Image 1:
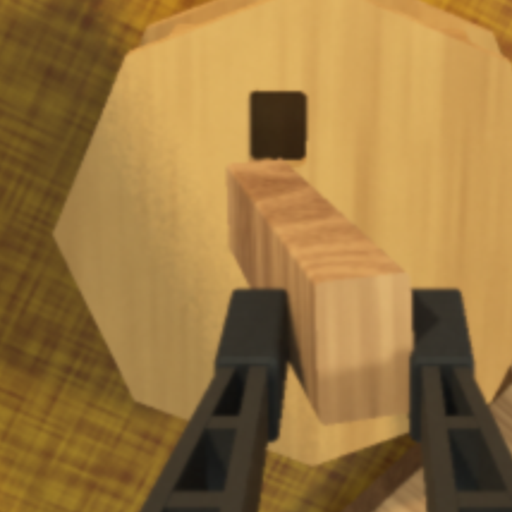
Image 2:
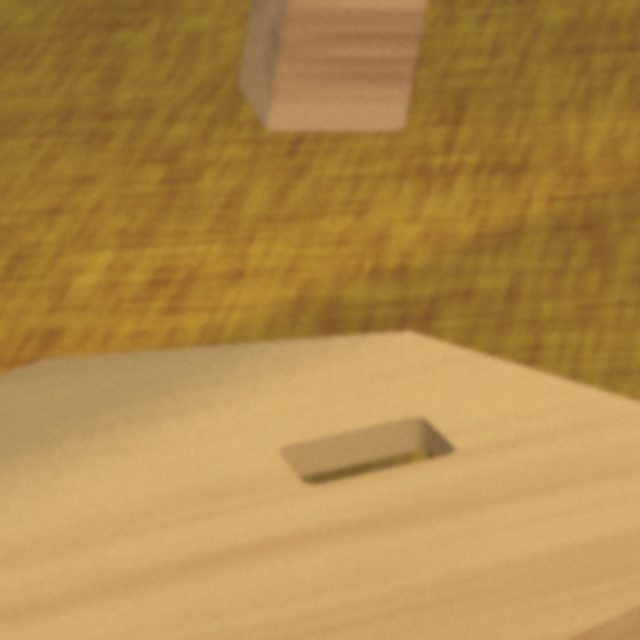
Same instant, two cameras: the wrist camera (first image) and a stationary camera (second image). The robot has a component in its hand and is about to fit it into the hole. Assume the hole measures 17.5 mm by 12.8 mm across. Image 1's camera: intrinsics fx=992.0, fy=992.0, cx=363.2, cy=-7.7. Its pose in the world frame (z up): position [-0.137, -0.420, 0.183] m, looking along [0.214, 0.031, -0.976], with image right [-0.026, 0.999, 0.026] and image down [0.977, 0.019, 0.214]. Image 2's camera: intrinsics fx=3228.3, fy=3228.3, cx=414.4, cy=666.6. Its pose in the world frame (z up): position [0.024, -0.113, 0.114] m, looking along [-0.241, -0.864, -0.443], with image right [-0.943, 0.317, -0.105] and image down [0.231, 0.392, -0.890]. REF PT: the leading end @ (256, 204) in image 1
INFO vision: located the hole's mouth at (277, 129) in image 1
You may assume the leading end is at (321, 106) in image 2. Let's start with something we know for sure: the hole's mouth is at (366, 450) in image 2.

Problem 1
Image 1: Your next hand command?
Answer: Swing the component's rear end 11 degrees left and 14 degrees away from the camera, pivoting on its leading end. Move the component 1.4 mm right. Then guide it straight in.
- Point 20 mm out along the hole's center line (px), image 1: (271, 164)
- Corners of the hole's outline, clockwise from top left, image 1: (248, 90), (307, 91), (306, 167), (248, 166)
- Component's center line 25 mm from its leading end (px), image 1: (282, 238)
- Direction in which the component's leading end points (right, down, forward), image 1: [-0.26, 0.00, 0.97]
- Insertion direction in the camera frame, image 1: [-0.03, -0.21, 0.98]
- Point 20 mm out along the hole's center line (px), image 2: (345, 278)
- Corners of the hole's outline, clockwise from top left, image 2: (274, 447), (422, 414), (460, 452), (307, 487)
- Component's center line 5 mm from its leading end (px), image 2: (328, 63)
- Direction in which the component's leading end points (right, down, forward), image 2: [-0.17, 0.80, 0.57]
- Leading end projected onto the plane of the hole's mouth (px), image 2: (362, 445)
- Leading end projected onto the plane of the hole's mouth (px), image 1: (270, 128)

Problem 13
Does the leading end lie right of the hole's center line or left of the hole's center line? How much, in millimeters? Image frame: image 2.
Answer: Left, 0.4 mm
